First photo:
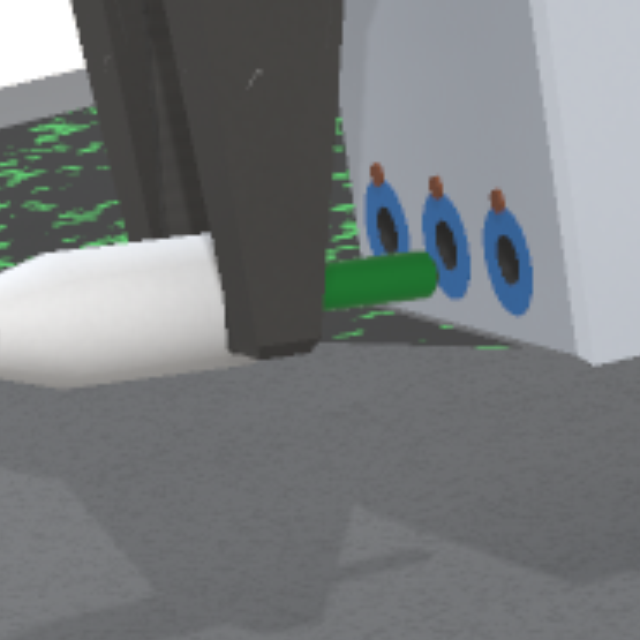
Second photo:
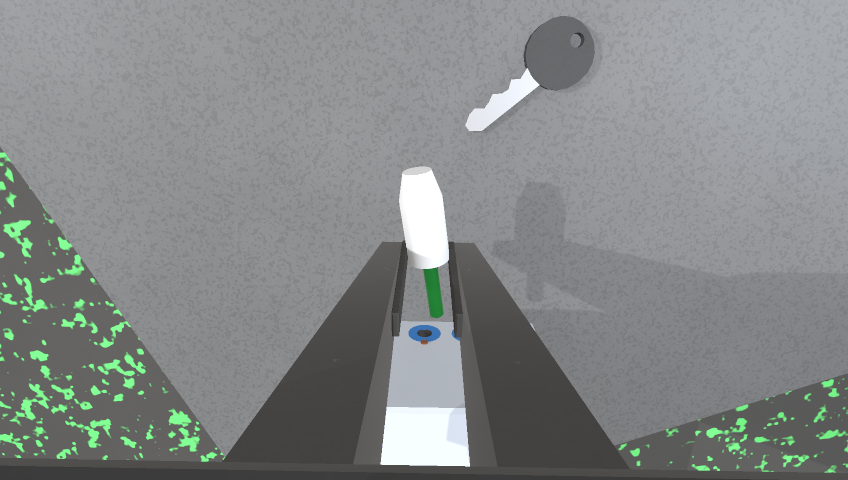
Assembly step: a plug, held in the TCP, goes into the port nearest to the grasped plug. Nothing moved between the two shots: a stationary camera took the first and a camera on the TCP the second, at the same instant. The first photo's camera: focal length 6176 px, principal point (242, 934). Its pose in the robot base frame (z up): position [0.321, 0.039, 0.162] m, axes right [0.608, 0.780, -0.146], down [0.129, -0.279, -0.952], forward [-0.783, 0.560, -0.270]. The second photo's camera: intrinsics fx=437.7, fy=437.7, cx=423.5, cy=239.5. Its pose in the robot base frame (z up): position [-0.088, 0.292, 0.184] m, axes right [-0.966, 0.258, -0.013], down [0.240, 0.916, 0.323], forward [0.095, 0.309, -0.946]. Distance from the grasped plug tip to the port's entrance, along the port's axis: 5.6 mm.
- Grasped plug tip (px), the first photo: (429, 273)
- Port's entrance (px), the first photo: (508, 260)
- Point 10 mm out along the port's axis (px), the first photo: (397, 284)
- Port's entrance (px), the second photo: (424, 333)
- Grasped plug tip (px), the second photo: (437, 315)
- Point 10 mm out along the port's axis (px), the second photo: (424, 301)
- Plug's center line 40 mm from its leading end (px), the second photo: (417, 179)
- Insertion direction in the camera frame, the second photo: [-0.01, 0.95, 0.32]
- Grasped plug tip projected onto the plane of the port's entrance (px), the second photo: (436, 332)
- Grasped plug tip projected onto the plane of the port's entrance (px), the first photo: (491, 260)

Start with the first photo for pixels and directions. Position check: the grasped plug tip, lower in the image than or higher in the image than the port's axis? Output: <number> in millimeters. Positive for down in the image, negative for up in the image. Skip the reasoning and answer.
-0.3

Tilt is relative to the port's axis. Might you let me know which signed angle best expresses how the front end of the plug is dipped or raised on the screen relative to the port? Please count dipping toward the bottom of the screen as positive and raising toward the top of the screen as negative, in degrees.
+4°

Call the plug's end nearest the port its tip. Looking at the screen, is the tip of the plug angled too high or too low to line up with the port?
Too low

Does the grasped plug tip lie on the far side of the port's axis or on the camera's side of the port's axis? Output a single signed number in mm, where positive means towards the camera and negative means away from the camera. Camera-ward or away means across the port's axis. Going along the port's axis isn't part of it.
-3.5

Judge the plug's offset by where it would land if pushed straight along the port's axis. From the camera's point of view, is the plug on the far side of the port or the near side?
The far side

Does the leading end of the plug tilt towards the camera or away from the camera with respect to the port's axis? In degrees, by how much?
Away, 9°

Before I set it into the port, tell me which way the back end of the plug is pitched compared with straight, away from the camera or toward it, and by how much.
Toward the camera by 9°
